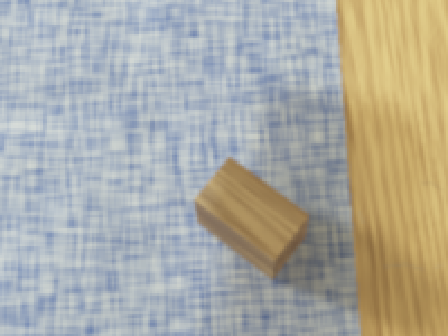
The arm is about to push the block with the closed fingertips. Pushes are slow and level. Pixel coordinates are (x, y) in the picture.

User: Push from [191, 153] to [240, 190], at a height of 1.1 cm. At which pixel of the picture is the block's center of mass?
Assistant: [251, 219]

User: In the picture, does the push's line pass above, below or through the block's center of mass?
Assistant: Above it

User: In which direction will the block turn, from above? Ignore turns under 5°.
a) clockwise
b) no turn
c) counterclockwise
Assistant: a
